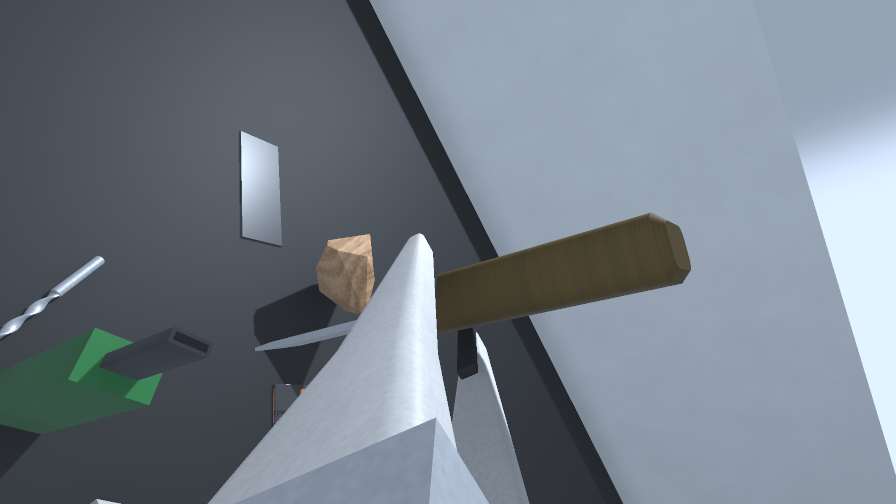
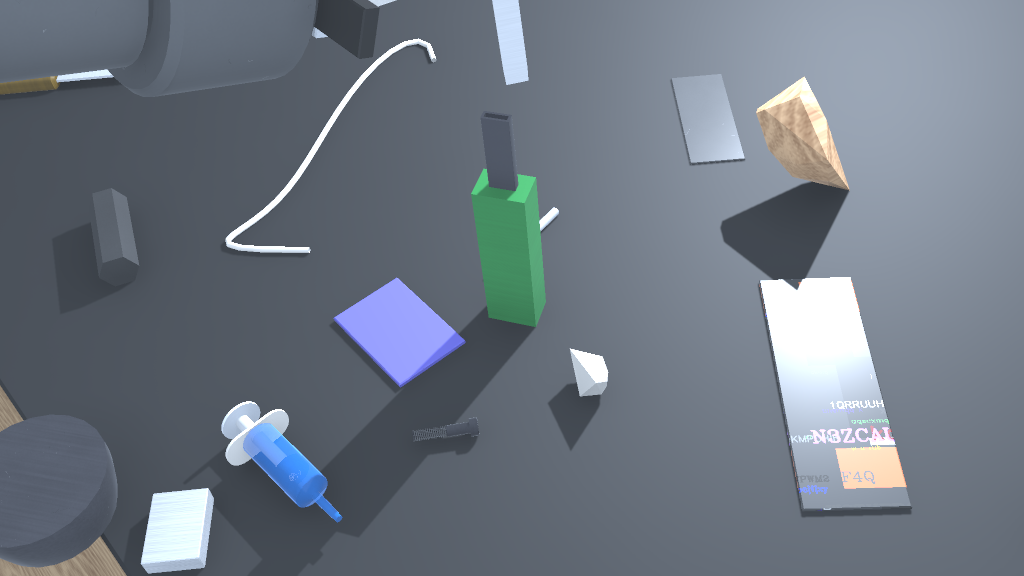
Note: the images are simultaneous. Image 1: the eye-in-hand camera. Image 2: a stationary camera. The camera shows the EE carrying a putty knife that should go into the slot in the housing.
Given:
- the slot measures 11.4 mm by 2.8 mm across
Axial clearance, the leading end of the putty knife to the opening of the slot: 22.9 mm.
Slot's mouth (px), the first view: (191, 342)
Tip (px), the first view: (269, 347)
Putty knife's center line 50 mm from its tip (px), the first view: (390, 317)
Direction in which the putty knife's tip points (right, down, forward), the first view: [-0.80, 0.25, 0.54]
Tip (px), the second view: (517, 82)
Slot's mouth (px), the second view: (496, 116)
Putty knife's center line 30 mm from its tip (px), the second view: (509, 26)
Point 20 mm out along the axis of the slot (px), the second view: (492, 81)
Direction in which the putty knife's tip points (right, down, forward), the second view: [0.12, 0.62, 0.77]
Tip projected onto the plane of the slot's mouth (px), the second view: (520, 122)
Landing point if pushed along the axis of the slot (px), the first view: (224, 361)

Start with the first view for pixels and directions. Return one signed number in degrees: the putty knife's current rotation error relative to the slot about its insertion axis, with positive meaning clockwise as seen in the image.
-27

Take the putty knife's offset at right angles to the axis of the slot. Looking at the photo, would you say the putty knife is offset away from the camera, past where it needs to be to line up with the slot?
Yes

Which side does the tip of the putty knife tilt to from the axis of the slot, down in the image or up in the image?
Up

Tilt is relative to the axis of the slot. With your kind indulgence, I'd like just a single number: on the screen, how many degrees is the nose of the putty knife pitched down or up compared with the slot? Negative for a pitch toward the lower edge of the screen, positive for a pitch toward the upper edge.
+2°

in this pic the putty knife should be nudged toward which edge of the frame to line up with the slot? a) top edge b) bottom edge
a

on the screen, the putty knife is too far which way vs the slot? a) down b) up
a

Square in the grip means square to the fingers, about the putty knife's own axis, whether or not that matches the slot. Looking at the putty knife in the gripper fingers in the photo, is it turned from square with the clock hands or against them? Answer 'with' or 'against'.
with

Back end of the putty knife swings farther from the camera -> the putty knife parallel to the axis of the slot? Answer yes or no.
Yes

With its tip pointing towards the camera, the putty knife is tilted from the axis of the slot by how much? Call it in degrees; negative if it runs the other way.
-3
